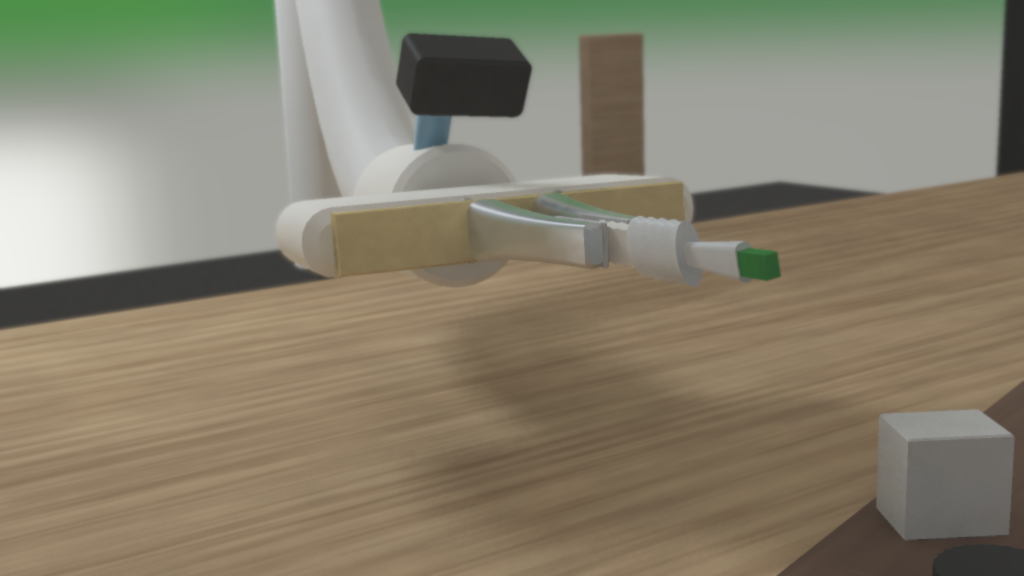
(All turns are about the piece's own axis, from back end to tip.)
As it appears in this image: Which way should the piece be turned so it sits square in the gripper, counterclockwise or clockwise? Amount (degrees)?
8° clockwise

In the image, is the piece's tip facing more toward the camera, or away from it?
Toward
